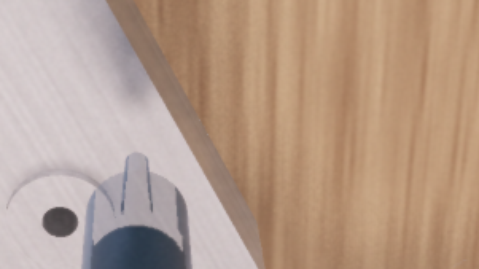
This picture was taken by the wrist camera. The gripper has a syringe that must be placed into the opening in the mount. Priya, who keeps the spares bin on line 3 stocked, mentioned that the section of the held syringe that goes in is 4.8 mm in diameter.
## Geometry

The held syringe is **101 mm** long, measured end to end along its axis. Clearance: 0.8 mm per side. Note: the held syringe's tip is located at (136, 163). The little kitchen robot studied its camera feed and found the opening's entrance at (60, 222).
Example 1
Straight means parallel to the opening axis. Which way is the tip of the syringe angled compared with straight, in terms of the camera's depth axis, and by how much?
Away from the camera, 7°

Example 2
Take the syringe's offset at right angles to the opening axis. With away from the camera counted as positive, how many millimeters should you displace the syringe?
17 mm

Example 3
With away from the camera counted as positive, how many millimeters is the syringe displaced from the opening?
-17 mm
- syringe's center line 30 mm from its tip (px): (136, 251)
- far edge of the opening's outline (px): (60, 237)
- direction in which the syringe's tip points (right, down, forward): [0.00, -0.40, 0.92]
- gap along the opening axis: 9 mm
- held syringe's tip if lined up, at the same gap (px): (58, 251)
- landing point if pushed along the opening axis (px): (136, 135)
